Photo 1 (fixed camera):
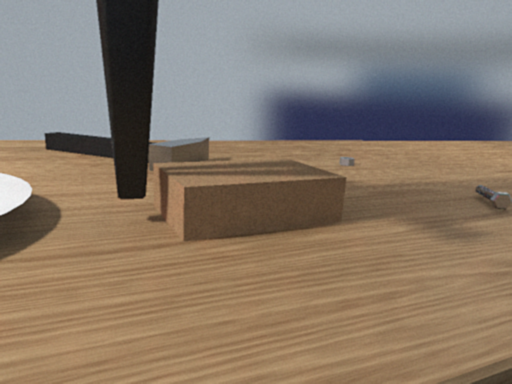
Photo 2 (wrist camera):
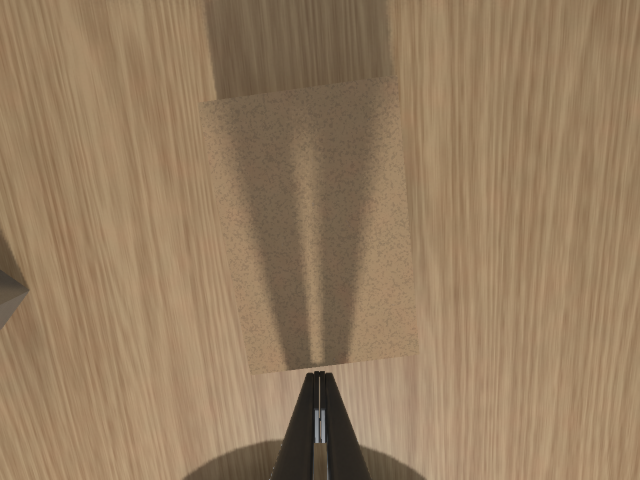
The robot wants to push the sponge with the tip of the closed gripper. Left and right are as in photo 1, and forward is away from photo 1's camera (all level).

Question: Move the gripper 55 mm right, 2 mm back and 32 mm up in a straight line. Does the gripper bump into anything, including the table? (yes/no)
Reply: yes
